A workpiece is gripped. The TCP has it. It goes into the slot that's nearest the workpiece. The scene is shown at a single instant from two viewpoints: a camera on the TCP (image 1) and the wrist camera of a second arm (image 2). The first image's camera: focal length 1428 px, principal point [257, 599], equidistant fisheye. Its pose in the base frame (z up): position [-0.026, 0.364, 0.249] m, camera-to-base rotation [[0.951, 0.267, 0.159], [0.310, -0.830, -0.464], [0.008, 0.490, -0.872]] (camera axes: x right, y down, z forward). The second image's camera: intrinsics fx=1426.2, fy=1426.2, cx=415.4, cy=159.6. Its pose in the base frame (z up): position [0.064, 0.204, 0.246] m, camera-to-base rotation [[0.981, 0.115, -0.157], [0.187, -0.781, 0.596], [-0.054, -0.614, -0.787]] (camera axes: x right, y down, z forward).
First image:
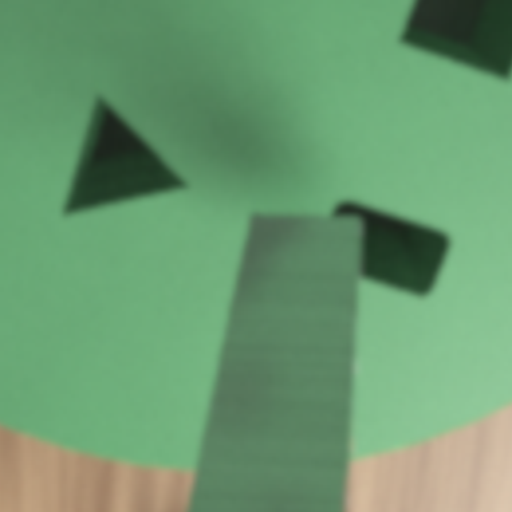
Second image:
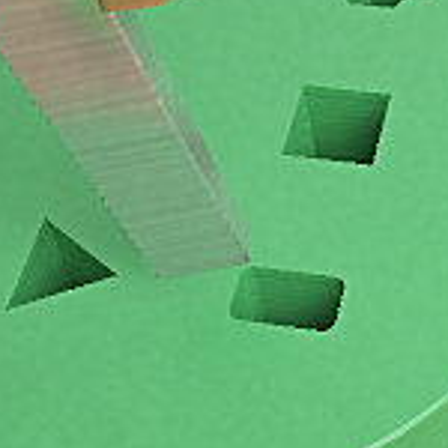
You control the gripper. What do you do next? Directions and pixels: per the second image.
Swing the workpiece's back end 7° right and 8° away from the camera, pivoting on its tip. Roll it 18° clockwise, as seen from its back end. Move the workpiece 10.9 mm right and 5.8 mm toward the camera. Then slide it straight in.

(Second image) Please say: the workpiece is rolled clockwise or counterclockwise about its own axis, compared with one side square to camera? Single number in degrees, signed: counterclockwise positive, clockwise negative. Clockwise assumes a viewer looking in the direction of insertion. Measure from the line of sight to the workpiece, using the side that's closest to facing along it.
-24

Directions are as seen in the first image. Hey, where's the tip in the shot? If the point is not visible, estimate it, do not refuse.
[305, 240]

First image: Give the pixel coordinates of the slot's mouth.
[384, 248]

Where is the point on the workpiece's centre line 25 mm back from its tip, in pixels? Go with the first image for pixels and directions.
[294, 326]

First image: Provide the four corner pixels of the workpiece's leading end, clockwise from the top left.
[249, 213], [361, 216], [360, 268], [249, 264]

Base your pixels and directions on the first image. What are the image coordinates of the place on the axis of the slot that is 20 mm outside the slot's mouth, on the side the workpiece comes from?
[398, 289]

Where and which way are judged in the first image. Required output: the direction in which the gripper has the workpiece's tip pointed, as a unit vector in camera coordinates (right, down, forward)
[0.08, -0.62, 0.78]

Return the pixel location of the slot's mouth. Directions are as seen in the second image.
[287, 298]

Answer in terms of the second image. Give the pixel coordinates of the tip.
[202, 250]

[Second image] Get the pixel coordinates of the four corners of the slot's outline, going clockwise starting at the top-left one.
[243, 264], [347, 278], [333, 333], [226, 318]

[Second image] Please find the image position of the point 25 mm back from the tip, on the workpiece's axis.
[158, 177]

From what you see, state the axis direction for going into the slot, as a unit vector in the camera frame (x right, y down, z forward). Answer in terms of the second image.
[0.05, 0.61, 0.79]

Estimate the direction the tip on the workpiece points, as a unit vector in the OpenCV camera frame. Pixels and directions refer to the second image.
[0.12, 0.47, 0.88]

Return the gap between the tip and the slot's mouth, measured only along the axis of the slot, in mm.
10.8

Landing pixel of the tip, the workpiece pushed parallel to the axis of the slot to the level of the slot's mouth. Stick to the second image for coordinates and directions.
[213, 287]

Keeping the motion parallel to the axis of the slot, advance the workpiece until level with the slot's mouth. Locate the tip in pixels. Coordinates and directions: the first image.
[302, 221]

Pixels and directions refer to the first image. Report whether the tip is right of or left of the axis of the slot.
Left

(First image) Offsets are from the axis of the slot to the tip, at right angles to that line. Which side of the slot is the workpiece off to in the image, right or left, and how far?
Left, 10.3 mm

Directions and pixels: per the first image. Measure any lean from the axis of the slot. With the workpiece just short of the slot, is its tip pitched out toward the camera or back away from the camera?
Out toward the camera

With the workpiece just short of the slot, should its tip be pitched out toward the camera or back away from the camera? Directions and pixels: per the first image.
Back away from the camera
